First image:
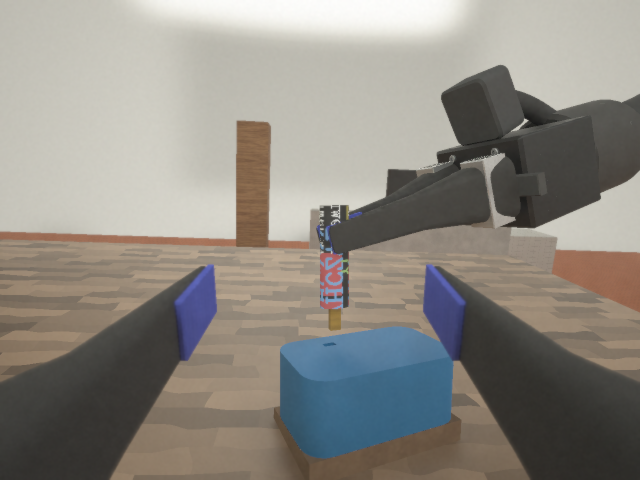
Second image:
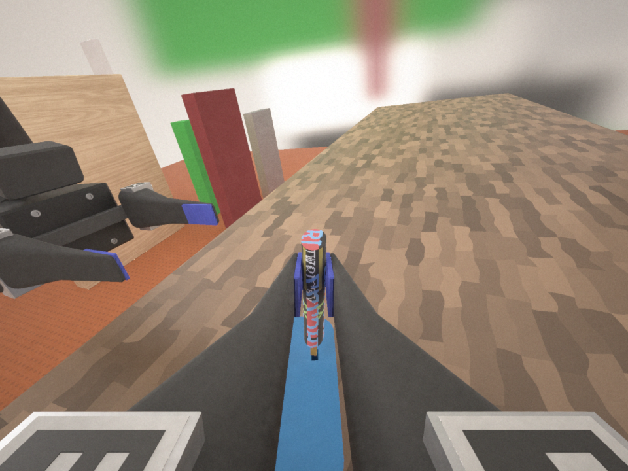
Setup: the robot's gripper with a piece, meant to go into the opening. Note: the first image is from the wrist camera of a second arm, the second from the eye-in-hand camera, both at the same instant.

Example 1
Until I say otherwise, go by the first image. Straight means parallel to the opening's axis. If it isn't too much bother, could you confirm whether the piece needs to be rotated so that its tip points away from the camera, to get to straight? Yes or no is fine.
Yes
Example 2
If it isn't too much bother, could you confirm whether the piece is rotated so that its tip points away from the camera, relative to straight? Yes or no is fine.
No
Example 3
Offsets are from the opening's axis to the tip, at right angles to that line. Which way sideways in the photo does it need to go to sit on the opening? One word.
left
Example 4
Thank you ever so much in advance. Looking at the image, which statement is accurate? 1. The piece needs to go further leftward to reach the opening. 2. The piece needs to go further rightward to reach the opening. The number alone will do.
1
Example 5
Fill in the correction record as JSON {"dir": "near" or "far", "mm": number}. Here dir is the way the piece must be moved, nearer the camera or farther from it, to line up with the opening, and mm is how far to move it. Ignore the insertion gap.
{"dir": "near", "mm": 1.3}
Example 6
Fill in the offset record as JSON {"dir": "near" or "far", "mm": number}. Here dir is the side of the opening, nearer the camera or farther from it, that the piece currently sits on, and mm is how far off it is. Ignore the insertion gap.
{"dir": "far", "mm": 1.3}
